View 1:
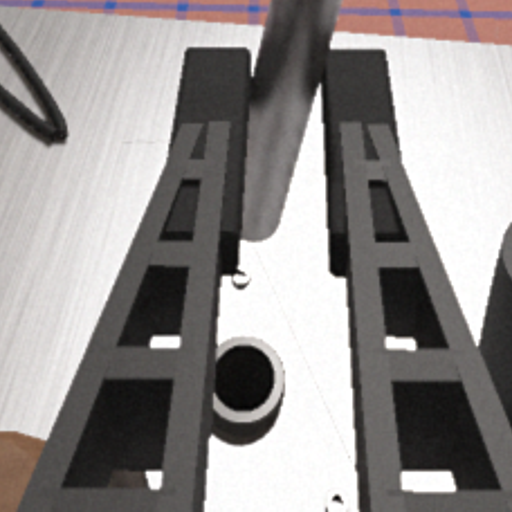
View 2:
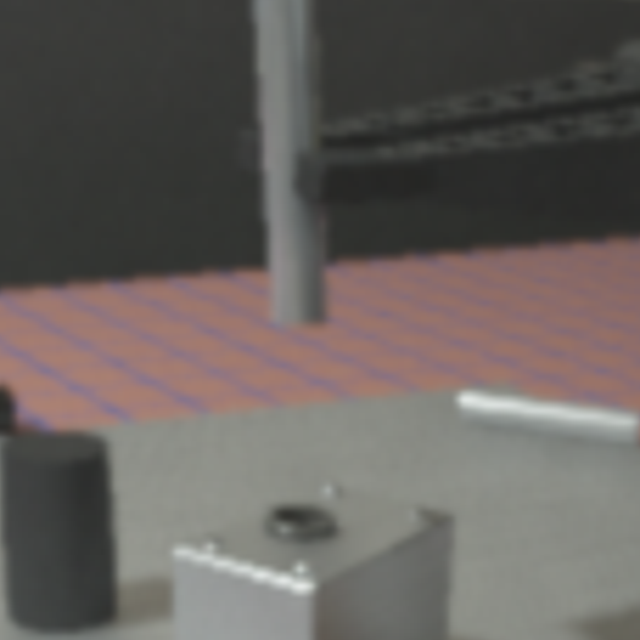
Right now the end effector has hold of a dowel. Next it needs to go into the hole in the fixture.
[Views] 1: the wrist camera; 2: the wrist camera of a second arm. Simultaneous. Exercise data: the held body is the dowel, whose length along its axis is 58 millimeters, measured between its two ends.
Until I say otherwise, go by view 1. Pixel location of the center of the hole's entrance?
[243, 377]
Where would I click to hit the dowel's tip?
[250, 213]
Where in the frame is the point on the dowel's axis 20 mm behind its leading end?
[274, 121]
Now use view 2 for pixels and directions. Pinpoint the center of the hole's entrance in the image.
[300, 515]
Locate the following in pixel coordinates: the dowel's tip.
[301, 323]
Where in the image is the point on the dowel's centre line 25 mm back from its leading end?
[294, 185]
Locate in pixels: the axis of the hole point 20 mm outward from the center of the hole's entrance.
[302, 417]
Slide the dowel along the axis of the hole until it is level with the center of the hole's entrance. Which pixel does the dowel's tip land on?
[297, 516]
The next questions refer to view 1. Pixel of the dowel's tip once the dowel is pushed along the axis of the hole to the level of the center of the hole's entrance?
[242, 372]
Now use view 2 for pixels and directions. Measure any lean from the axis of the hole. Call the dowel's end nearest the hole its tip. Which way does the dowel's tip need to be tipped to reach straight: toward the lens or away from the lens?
Away from the lens, by 8°.
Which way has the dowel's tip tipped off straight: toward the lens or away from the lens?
Toward the lens, by 8°.
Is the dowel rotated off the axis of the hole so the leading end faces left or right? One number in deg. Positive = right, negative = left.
4
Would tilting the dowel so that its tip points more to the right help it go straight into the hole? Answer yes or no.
no
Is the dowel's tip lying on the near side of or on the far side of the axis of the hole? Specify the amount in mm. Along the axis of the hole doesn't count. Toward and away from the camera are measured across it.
1 mm to the near side
